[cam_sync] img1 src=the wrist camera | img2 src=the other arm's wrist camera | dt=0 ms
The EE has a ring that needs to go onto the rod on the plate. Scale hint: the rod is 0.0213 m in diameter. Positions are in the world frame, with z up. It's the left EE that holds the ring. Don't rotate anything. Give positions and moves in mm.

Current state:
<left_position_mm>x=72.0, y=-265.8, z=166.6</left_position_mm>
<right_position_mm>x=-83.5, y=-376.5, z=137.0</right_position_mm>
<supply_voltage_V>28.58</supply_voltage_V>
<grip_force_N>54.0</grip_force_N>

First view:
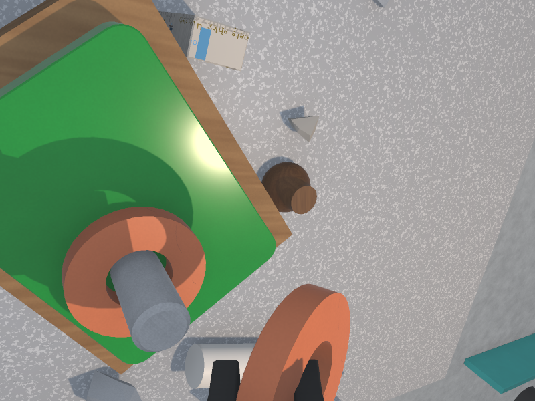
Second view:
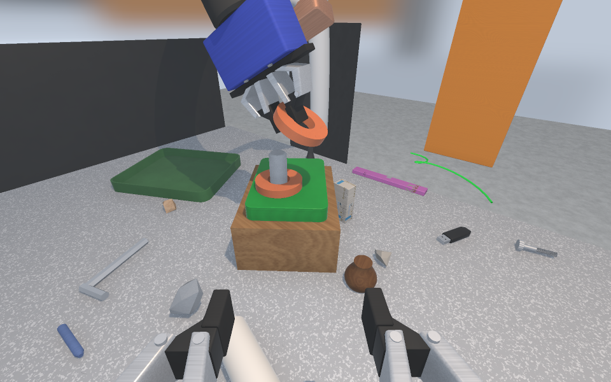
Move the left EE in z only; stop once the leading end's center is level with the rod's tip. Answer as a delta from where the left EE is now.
x=0.0, y=0.0, z=-35.5

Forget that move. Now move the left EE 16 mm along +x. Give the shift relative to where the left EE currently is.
x=16.0, y=0.0, z=0.0
